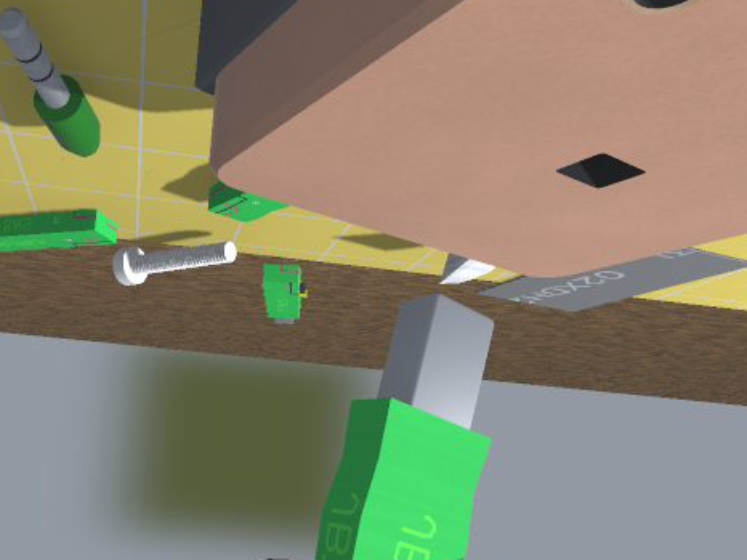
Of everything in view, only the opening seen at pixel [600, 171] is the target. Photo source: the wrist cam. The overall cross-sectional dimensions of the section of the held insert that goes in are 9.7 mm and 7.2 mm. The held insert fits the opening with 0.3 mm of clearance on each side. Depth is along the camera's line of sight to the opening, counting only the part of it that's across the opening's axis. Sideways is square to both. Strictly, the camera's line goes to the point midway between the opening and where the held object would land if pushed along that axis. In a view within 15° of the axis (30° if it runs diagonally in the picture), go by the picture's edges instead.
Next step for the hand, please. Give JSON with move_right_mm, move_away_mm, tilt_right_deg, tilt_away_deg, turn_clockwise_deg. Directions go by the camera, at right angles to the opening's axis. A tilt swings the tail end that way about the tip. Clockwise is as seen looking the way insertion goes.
{"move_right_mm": 18.8, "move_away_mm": 19.8, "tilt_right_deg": 10, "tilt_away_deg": 7, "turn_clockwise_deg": 4}
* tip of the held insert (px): (447, 311)
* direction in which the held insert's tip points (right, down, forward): [0.28, -0.94, 0.17]
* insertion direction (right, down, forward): [0.08, -0.99, 0.13]
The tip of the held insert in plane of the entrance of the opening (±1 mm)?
no
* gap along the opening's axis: 25.5 mm
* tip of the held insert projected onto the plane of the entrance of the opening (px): (455, 120)
